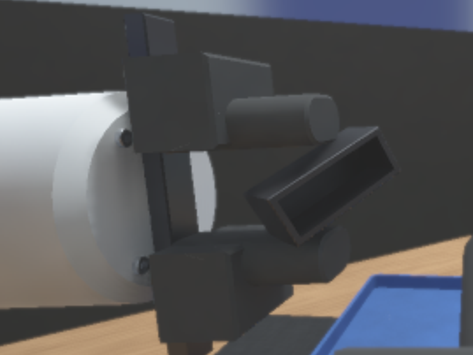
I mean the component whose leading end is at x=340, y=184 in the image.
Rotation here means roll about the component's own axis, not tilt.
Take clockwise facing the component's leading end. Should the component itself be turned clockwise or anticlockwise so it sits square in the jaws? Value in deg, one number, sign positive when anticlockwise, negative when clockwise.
-26

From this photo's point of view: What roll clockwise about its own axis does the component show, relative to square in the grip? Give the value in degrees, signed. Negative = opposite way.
-26

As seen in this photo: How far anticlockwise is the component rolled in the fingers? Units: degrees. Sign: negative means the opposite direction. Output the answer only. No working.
26
